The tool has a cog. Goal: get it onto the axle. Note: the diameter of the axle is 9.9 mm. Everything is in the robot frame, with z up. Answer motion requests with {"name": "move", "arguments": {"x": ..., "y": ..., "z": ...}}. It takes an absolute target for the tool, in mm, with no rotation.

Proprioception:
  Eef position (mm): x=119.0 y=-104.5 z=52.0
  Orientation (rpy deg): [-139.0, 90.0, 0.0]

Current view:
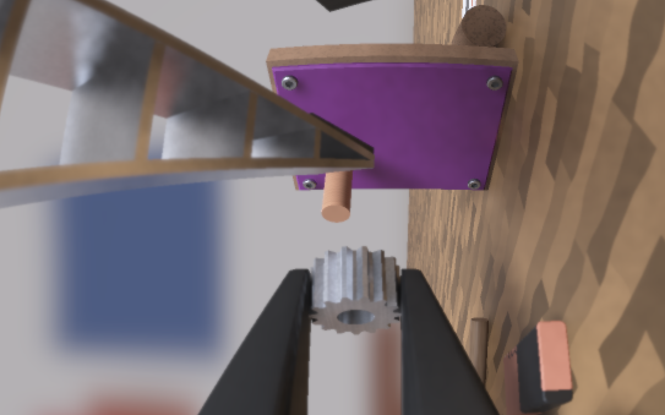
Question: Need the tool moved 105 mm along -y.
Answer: {"name": "move", "arguments": {"x": 119.0, "y": -209.5, "z": 52.0}}
